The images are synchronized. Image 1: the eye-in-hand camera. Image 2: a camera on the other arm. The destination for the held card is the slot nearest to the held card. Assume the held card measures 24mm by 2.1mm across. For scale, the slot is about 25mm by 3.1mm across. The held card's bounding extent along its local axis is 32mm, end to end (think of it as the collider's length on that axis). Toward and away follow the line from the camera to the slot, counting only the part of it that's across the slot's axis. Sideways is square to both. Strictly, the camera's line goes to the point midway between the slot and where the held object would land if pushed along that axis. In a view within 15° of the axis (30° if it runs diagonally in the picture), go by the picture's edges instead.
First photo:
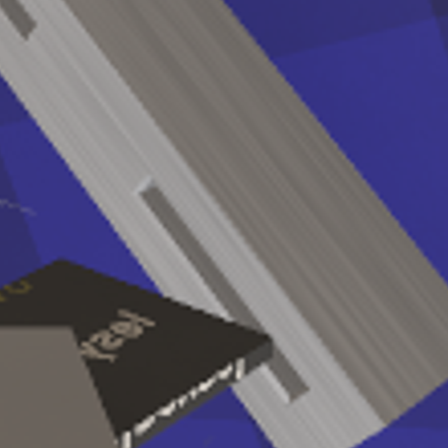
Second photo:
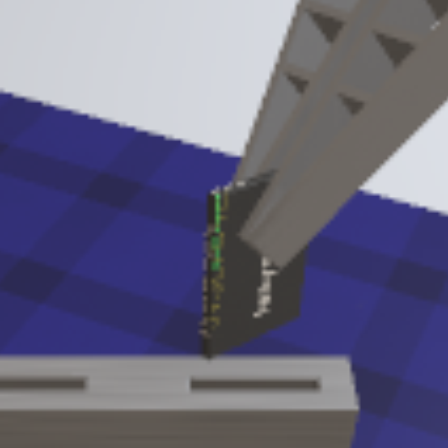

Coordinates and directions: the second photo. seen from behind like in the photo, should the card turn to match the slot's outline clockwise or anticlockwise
clockwise
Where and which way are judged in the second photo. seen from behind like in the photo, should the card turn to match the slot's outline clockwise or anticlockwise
clockwise
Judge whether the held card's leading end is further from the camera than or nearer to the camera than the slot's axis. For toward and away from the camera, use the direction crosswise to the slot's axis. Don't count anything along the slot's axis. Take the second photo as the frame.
further
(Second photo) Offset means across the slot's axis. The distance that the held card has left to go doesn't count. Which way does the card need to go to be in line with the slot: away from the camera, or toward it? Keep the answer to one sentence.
It needs to go toward the camera.
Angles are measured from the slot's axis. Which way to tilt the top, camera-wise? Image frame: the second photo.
Toward the camera.
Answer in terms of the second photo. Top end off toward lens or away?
away
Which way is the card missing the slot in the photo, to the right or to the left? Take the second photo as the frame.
It's missing it to the left.
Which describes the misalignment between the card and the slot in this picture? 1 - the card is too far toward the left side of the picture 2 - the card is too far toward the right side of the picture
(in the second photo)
1
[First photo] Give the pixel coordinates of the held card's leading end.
(162, 304)
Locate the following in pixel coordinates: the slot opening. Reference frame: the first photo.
(217, 288)
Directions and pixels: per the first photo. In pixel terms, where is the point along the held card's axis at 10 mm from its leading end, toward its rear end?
(95, 342)
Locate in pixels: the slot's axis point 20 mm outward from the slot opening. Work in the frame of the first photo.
(71, 377)
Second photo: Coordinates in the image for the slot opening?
(253, 383)
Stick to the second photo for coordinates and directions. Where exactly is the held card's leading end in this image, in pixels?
(251, 336)
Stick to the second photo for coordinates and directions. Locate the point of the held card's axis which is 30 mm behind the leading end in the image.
(264, 187)
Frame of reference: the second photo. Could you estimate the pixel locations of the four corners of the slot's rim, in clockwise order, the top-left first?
(189, 377), (316, 377), (318, 388), (189, 388)
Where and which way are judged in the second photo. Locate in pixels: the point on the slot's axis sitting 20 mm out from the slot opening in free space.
(262, 303)
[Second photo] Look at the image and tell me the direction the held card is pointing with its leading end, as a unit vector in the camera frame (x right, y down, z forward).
[-0.04, 0.77, 0.63]
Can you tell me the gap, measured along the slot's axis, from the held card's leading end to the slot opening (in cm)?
0.92 cm
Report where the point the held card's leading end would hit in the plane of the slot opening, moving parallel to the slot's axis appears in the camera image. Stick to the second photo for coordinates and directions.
(247, 371)
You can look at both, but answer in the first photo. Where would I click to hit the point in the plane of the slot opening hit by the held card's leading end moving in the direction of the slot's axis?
(227, 266)
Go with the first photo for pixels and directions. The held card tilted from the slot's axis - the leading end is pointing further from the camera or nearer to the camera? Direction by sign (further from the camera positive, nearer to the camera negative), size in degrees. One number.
9
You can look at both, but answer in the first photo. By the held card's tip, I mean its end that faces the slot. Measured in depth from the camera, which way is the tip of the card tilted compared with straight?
Away from the camera
